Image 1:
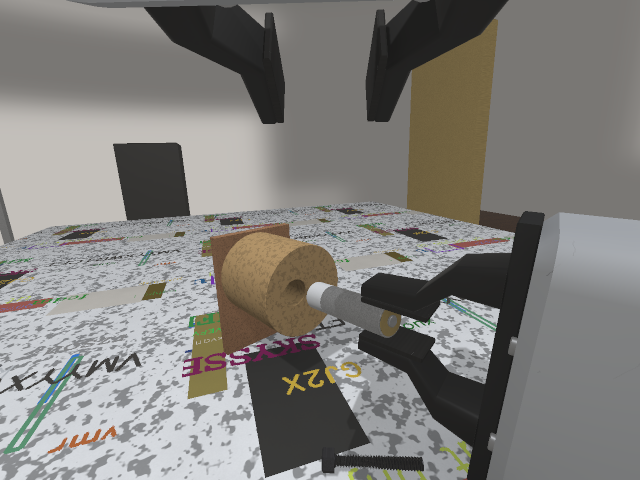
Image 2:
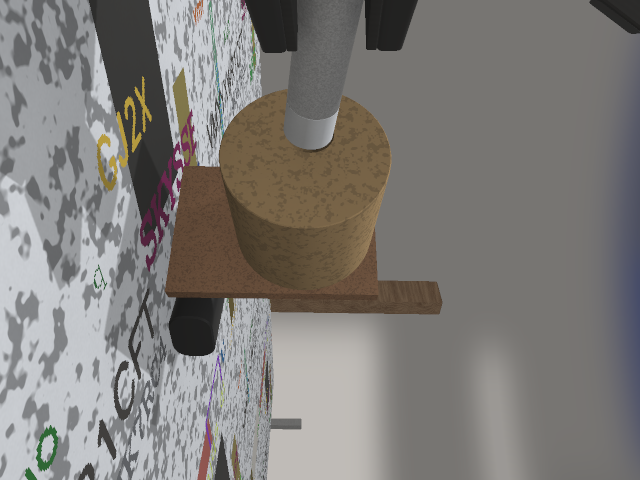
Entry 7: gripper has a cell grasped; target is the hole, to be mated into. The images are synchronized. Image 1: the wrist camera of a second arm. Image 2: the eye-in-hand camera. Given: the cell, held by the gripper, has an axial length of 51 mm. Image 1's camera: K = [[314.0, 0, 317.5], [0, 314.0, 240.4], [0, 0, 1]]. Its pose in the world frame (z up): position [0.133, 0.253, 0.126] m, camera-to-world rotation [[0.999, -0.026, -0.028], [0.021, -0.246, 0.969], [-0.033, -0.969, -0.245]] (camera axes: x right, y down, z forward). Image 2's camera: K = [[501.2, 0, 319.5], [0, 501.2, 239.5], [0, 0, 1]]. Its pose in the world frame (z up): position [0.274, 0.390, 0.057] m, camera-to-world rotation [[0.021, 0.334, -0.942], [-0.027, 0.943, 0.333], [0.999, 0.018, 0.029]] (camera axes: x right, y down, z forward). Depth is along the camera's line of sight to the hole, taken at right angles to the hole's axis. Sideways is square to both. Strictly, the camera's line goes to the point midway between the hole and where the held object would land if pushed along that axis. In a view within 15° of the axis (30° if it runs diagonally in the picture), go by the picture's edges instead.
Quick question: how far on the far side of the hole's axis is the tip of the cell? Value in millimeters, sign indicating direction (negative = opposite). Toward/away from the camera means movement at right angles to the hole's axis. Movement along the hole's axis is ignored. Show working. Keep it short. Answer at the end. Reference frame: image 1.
Image 1: tip at (317, 294), hole at (295, 292)
Image 2: tip at (308, 131), hole at (310, 133)
Let g be the gap along the axis, d the offset away from image 1's camera, and s the offset downward in image 1
s ≈ -3.5 mm
In image 1 it looks 11.2 mm out along the axis: 0.68 g + 0.73 d + 0.01 s = 11.2
In image 2 it looks 0.5 mm out along the axis: 0.63 g - 0.65 d + 0.44 s = 0.5
Solving: g = 9.7 mm, d = 6.3 mm
=> +6.3

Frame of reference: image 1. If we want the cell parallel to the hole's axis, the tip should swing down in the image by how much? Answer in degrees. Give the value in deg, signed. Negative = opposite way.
-2

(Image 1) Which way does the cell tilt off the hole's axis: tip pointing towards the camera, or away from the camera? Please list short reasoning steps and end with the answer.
Tip at (317, 294)
50 mm back along its center line: (391, 320)
If it were straight, that would be at (397, 328)
The difference has a component of 7.8 px towards the camera
At about 1.23 px/mm, that's 7.8 / 1.23 = 6.3 mm
Its back end leans asin(6.3 / 50) = 7° that way, so its tip points away from the camera
=> Away
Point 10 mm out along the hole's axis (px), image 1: (307, 298)
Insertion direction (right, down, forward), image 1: [-0.68, -0.16, 0.72]
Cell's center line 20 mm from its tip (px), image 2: (317, 76)
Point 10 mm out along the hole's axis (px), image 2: (311, 111)
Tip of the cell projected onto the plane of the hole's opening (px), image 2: (307, 152)
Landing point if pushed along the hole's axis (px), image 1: (305, 290)

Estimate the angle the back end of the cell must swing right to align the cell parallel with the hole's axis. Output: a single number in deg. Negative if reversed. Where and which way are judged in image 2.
-6
